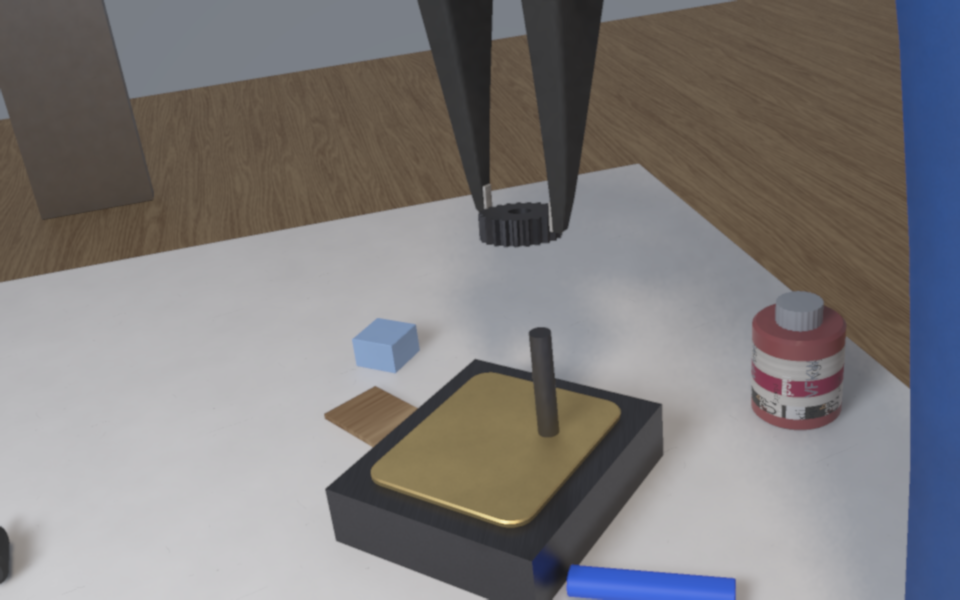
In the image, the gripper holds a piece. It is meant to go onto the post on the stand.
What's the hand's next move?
Swing the piece's top 2° left and 10° toward the camera, pivoting on its bottom. Shift the piece 5.1 mm right and 11.7 mm toward the camera. Then slide it straight on.

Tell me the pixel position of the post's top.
(539, 332)

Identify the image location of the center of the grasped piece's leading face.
(520, 236)

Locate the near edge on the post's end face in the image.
(540, 337)

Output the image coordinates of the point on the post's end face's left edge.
(528, 333)

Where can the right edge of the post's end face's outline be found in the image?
(551, 331)

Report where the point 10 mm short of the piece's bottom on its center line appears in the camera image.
(519, 217)

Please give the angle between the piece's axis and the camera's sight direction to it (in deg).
76°

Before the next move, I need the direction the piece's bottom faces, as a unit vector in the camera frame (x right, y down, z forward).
[0.06, 0.95, 0.30]

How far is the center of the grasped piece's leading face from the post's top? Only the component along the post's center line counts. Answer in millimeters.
48.3 mm

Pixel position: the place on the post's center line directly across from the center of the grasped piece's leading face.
(532, 245)

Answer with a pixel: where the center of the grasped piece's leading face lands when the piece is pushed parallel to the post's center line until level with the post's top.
(528, 322)
